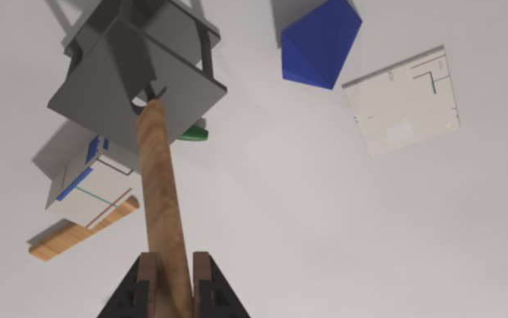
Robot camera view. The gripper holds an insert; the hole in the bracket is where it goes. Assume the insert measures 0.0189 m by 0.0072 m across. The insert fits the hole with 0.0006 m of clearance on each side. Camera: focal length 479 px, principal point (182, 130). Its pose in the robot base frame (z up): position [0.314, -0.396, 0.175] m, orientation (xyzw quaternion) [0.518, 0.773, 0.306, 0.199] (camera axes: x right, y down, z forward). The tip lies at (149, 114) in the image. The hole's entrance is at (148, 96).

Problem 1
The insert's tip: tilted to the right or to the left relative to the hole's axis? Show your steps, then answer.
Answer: Tip at (149, 114)
50 mm back along its center line: (161, 213)
If it were straight, that would be at (143, 206)
The difference has a component of 19.0 px to the right
At about 2.77 px/mm, that's 19.0 / 2.77 = 6.9 mm
Its tail end leans asin(6.9 / 50) = 8° that way, so its tip points to the left
Answer: Left
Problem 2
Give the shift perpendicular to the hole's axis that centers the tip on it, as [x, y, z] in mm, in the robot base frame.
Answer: [-5.9, -2.7, 0.0]
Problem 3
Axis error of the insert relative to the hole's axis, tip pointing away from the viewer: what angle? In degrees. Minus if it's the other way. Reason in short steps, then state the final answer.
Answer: If it were straight, the insert would be seen about 41° from end-on
It's seen about 47° from end-on
Its tail end leans 47 - 41 = 6° away from the viewer, so its tip points toward the viewer
Answer: -6
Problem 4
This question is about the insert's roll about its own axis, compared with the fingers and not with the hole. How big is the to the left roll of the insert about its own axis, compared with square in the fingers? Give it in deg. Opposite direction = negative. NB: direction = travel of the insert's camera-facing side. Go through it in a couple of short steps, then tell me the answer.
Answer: Across its tip, its midline runs from (141, 112) to (156, 116)
Square in the fingers, that would run from (141, 115) to (157, 113)
So it's rolled about 27° to the right
Answer: -27
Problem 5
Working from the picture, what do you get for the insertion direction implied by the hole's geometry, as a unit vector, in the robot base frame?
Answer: [0.00, 0.00, -1.00]
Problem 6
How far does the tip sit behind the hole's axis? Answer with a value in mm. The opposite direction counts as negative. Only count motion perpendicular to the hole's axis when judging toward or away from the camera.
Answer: +6.4
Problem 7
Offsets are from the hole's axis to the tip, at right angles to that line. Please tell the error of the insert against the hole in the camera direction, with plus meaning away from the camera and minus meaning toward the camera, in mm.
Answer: +6.4 mm
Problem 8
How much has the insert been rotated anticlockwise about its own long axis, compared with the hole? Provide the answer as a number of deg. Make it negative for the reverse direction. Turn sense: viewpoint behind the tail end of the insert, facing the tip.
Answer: +13
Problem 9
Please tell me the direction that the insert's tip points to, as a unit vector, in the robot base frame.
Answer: [-0.04, -0.16, -0.99]
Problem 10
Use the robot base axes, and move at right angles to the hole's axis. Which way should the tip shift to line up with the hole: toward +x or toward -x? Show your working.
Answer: Move to the right ≈ -0.9 mm, along [-0.29, 0.96, 0.00]
Move away from the viewer ≈ -6.4 mm, along [0.96, 0.29, 0.00]
x: -0.9 × -0.29 + -6.4 × 0.96 = -5.9 mm
Answer: -x
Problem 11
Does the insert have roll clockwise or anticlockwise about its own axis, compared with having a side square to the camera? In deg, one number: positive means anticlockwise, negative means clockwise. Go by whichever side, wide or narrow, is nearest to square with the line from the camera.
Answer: -29
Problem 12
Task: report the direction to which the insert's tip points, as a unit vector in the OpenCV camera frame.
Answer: [-0.14, -0.74, 0.65]
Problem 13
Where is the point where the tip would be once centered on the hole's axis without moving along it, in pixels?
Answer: (148, 103)
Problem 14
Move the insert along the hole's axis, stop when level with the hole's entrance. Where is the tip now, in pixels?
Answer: (149, 107)
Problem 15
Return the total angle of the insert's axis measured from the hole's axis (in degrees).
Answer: 9 degrees
